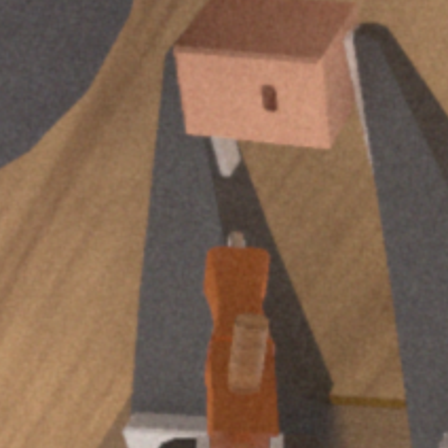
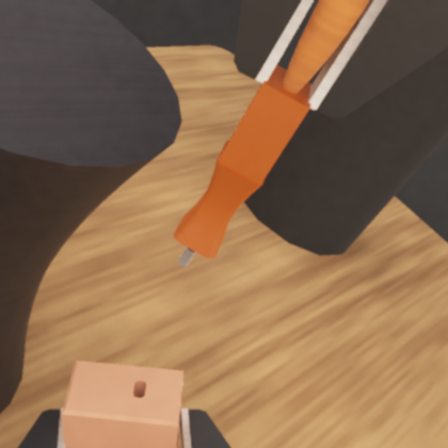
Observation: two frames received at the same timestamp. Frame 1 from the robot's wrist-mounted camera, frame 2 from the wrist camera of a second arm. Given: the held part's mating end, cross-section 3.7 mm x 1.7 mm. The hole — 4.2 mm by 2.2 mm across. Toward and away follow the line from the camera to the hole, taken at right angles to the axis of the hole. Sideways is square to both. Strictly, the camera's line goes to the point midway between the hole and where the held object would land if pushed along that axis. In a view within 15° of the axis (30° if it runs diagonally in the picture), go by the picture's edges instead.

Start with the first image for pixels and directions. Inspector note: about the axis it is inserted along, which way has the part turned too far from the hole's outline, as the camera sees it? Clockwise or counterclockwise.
clockwise

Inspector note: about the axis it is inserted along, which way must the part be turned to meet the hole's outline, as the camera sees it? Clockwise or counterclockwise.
counterclockwise

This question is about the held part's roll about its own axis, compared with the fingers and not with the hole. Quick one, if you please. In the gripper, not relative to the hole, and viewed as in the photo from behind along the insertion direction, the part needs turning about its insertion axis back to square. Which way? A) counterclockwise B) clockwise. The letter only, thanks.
A

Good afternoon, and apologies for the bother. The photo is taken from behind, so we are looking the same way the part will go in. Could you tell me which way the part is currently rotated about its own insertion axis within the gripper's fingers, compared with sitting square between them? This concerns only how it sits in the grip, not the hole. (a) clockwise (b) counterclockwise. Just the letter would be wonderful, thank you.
a

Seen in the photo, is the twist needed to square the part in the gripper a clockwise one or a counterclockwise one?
It's a counterclockwise twist.

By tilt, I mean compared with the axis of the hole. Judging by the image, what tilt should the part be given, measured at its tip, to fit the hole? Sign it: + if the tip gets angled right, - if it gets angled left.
20.2°

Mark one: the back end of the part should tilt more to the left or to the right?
left

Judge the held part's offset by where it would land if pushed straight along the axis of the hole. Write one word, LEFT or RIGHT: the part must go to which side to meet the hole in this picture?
LEFT

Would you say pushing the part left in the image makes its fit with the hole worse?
No

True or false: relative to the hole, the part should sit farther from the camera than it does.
True

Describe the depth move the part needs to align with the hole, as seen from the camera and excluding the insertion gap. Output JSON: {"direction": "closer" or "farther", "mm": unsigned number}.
{"direction": "farther", "mm": 3.2}
